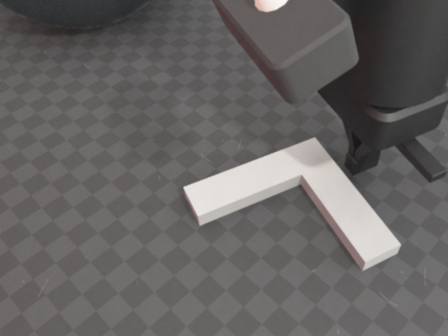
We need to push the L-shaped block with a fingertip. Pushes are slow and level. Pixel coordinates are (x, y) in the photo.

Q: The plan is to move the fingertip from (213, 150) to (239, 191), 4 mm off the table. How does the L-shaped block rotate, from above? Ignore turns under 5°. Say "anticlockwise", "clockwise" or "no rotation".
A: anticlockwise
